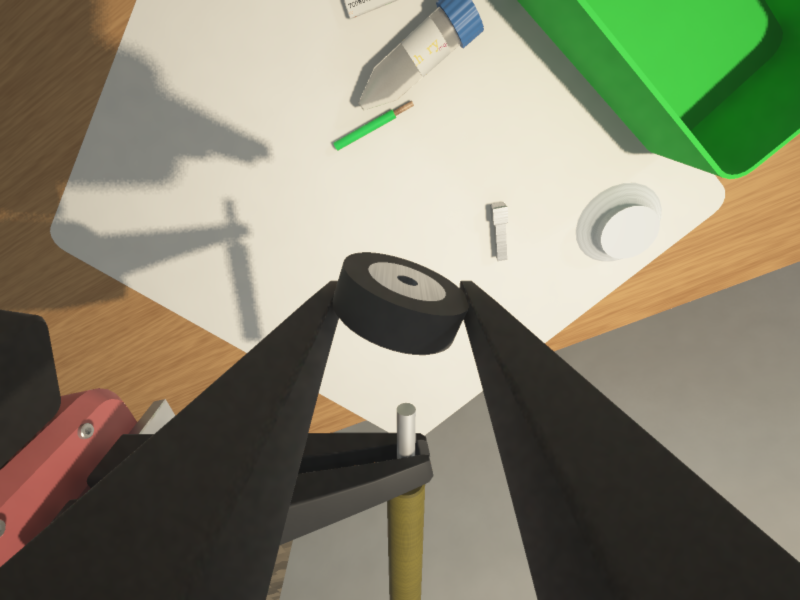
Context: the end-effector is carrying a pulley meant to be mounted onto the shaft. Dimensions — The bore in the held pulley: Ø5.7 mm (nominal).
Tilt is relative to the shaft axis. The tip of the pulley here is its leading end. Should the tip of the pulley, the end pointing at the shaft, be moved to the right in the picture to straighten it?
Yes
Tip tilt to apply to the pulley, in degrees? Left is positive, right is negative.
-19°
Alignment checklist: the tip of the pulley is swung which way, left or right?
left
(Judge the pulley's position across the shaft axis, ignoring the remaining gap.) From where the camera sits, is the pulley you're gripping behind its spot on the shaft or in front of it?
Behind
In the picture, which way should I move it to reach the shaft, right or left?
right
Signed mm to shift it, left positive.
-3.4 mm
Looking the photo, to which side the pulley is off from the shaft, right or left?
Left
